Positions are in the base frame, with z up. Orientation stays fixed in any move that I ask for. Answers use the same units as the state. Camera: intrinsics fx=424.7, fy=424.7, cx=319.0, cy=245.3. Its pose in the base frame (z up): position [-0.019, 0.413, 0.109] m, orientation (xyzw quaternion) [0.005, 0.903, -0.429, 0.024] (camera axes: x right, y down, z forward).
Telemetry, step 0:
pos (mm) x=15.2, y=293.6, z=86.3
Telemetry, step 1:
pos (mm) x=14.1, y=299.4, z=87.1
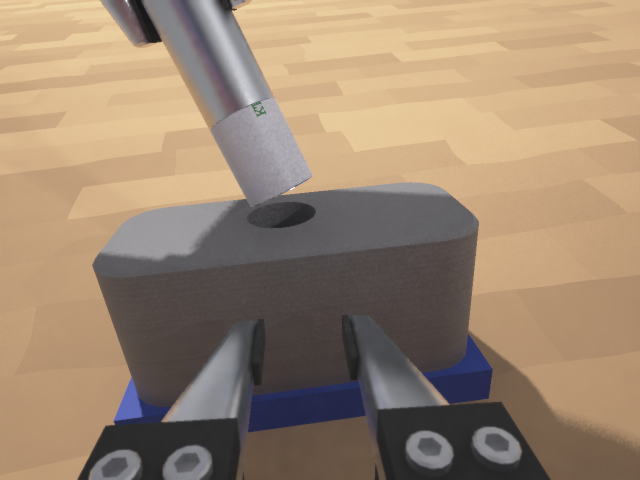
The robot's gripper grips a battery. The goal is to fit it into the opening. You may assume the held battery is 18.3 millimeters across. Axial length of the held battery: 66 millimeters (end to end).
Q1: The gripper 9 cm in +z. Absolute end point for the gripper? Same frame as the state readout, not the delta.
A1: x=14.1, y=299.4, z=177.1

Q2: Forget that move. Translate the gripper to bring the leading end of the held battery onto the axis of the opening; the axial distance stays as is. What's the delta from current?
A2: x=1.1, y=-1.5, z=-0.4
